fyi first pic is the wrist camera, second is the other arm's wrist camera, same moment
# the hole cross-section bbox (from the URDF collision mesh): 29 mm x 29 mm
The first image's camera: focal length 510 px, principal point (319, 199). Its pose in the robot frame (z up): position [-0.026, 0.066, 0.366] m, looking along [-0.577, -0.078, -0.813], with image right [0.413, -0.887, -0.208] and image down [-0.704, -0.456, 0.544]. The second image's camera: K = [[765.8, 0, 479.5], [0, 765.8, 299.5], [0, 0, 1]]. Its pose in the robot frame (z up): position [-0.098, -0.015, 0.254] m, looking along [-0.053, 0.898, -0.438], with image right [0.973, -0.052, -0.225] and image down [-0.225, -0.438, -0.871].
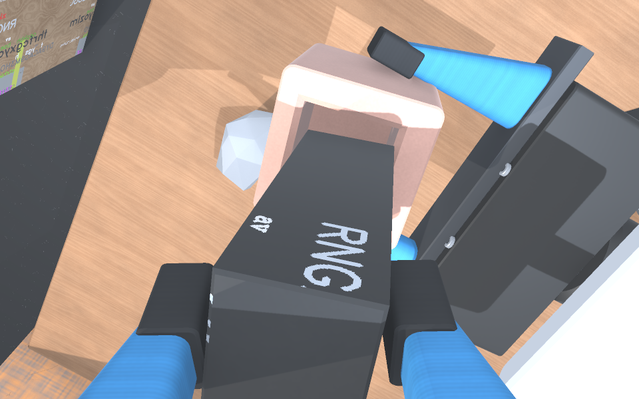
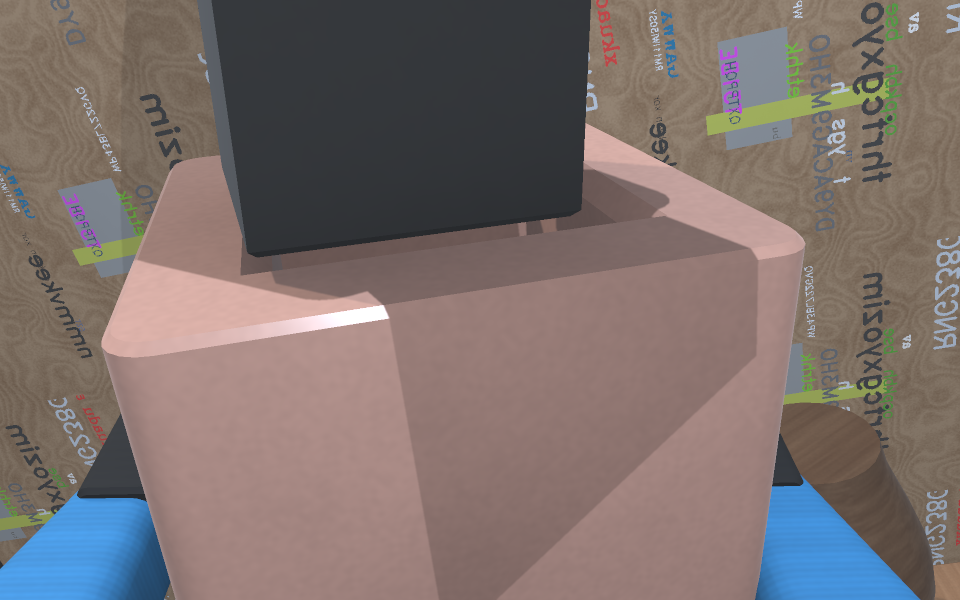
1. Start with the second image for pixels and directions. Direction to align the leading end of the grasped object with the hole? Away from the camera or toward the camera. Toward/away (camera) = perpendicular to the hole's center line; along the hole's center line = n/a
Away
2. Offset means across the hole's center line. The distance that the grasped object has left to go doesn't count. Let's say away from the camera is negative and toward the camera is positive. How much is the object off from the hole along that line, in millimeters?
+3.7 mm
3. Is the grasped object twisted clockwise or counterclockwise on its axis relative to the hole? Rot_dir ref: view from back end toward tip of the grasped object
Counterclockwise
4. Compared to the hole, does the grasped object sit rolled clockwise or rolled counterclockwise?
Counterclockwise
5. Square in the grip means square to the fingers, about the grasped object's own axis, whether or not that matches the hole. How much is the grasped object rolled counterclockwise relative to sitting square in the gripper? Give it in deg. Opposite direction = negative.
-10
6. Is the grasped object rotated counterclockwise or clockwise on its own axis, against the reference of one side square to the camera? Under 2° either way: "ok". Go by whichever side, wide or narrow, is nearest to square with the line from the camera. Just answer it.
Counterclockwise
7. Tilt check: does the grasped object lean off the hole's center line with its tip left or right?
Left
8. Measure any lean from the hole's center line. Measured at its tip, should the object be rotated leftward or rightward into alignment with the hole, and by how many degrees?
Rightward, 2°
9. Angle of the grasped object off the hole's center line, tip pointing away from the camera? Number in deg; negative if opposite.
-1
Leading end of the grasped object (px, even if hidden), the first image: (343, 177)
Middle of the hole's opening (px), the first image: (337, 161)
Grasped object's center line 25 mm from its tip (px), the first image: (334, 208)
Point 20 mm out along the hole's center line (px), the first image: (329, 186)
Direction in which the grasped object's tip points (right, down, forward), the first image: [0.14, -0.36, 0.92]
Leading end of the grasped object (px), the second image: (383, 193)
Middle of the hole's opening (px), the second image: (424, 185)
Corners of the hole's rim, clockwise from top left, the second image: (265, 166), (524, 137), (633, 211), (268, 261)
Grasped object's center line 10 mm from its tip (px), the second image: (376, 77)
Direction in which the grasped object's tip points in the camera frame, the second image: [0.01, 0.91, 0.41]
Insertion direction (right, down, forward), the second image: [0.05, 0.91, 0.42]
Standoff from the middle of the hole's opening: 0.7 mm
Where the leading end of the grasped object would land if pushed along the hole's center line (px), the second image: (384, 200)
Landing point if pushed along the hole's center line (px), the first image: (343, 176)
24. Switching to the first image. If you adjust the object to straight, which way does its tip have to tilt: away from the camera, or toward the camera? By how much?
Toward the camera, 2 degrees
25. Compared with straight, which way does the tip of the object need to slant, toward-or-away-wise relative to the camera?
Toward the camera
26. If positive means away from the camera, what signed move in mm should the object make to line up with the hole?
-4.2 mm
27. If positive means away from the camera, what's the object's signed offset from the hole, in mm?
+4.2 mm
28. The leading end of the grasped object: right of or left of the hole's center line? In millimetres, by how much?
Right, 3.2 mm
